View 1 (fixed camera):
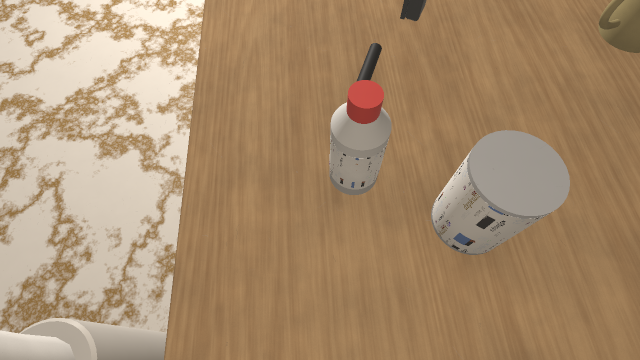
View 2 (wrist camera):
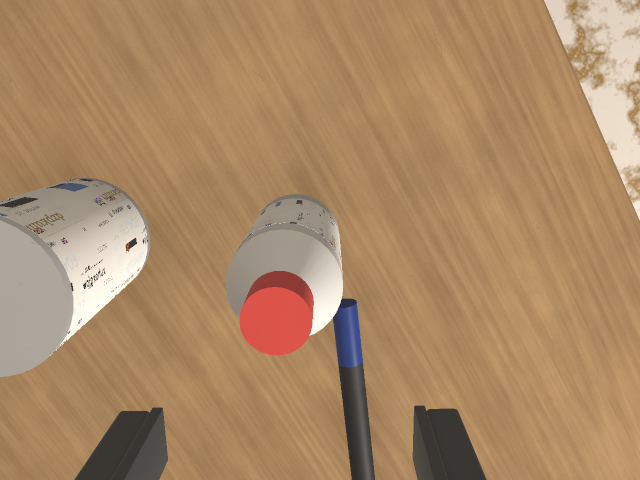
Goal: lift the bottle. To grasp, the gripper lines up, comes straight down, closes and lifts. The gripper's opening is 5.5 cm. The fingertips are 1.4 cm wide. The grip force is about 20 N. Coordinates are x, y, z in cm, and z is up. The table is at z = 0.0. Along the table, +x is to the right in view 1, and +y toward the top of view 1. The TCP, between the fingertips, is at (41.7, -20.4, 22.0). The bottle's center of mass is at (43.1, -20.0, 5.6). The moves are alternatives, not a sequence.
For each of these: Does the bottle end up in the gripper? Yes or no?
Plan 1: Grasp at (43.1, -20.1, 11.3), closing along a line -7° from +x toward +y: Yes
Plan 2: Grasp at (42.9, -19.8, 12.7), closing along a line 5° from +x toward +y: Yes
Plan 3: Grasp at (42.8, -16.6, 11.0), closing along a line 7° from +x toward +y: No
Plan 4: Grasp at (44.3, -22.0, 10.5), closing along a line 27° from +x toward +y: No
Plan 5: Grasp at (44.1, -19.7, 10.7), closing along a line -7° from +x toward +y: Yes
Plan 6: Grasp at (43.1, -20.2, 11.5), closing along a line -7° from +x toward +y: Yes
